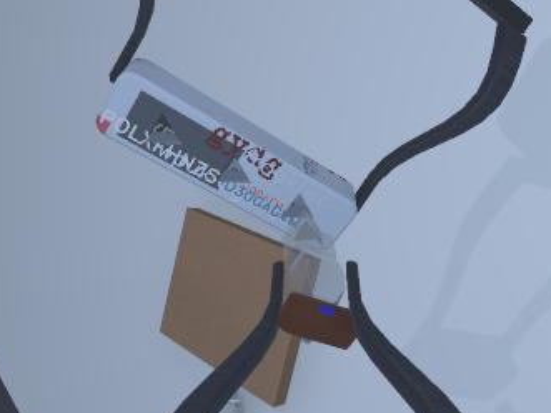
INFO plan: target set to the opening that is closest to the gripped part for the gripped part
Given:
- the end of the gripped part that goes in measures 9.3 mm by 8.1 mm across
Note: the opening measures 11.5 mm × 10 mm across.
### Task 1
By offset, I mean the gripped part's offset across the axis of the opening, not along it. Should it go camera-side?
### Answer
No.
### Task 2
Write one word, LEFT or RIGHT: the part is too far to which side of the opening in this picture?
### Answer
RIGHT
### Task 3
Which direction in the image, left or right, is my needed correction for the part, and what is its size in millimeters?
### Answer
Left, 2 mm
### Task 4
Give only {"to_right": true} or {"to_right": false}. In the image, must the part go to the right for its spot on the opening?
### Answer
{"to_right": false}
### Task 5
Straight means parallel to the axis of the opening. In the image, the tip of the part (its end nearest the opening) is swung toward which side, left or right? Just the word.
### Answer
left
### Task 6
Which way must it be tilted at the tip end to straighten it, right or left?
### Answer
right
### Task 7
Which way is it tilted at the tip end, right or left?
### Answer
left
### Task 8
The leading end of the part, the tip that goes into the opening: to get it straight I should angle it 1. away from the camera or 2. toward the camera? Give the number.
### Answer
1
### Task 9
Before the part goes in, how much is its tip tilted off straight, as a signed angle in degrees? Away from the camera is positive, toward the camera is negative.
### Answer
-3°
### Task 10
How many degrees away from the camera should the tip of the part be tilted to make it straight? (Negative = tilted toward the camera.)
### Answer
3°
